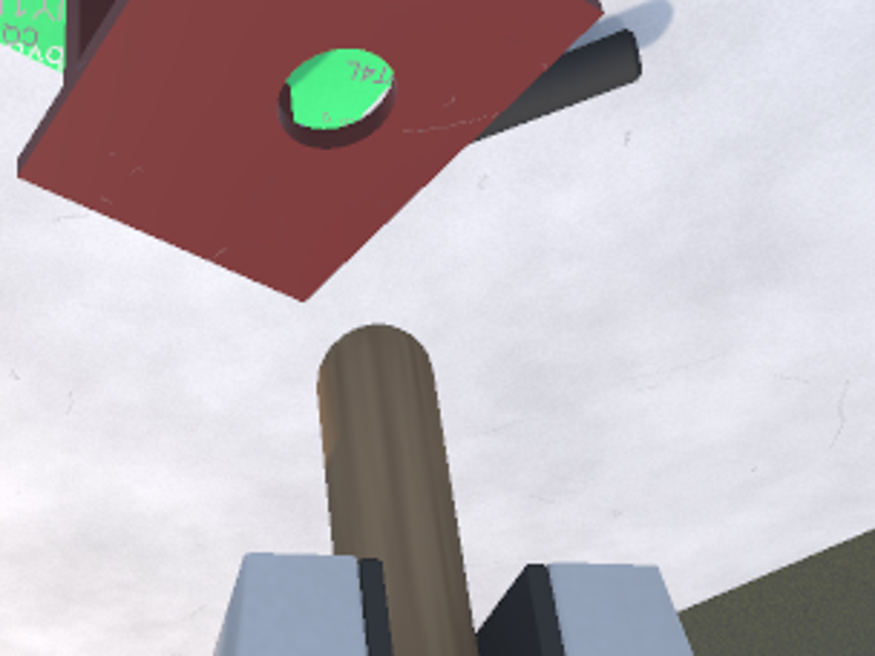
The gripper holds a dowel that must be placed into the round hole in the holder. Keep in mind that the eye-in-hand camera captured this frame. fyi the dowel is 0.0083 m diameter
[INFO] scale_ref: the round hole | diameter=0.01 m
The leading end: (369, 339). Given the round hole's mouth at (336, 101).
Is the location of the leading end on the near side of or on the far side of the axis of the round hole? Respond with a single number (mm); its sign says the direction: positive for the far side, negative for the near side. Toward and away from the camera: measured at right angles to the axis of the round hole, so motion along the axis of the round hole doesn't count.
0.0
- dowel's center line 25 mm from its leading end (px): (407, 636)
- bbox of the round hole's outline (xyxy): [277, 49, 396, 148]
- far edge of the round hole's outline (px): (342, 147)
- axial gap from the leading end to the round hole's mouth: 26.4 mm
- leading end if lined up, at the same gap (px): (366, 340)
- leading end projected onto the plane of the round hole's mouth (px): (338, 100)
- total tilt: 0.0 degrees
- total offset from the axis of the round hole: 0.2 mm
